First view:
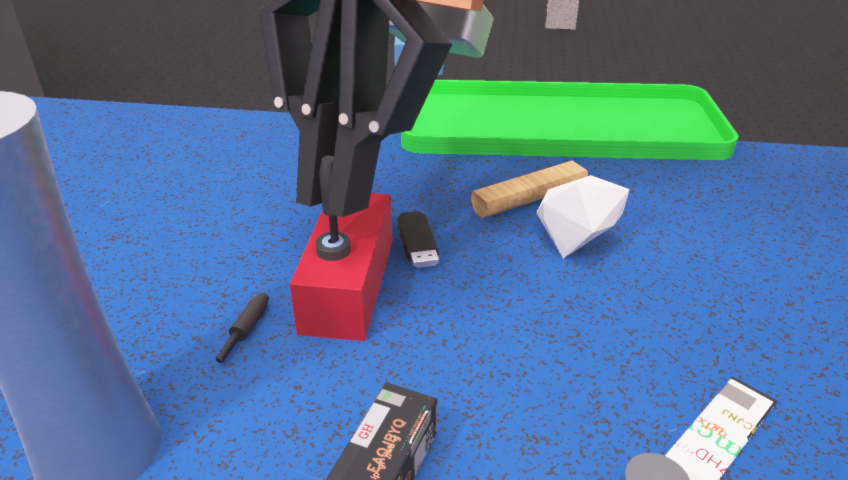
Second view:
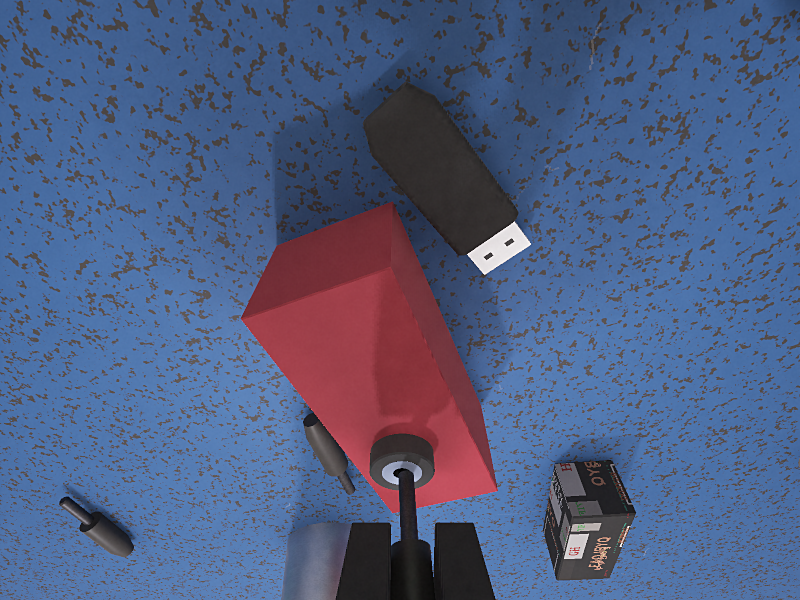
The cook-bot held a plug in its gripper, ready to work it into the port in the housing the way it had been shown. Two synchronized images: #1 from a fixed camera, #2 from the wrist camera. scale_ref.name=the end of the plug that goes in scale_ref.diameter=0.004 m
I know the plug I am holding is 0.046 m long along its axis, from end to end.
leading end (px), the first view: [334, 240]
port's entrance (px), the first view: [332, 240]
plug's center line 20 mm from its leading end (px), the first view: [332, 207]
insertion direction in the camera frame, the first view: [0.00, 0.81, 0.58]
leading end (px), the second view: [405, 472]
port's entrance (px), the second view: [402, 473]
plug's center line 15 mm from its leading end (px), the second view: [409, 534]
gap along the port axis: 0.2 mm
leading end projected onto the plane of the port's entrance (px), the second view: [405, 472]
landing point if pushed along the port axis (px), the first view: [334, 241]
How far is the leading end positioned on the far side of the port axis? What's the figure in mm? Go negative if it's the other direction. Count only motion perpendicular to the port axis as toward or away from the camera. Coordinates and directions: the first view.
-0.2
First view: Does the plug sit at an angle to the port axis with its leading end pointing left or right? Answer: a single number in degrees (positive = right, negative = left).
-1
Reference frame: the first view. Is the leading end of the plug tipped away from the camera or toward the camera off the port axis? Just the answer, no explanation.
away
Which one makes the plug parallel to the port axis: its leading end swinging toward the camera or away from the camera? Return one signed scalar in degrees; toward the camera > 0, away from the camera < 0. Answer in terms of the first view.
3
